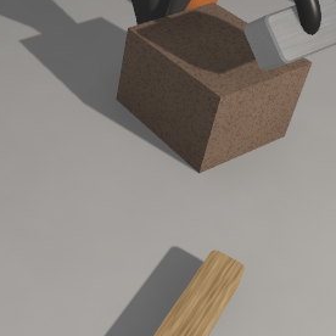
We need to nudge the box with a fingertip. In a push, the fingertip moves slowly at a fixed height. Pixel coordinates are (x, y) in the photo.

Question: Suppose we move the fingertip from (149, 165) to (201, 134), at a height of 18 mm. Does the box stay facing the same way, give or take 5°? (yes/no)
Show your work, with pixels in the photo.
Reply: In the photo, it goes mostly right.
The center of mass is at (206, 82). Projected to the push's height, it's at (201, 100).
The push's line passes below the center of mass.
Pushing right, below the center of mass, turns it counterclockwise.
Answer: no
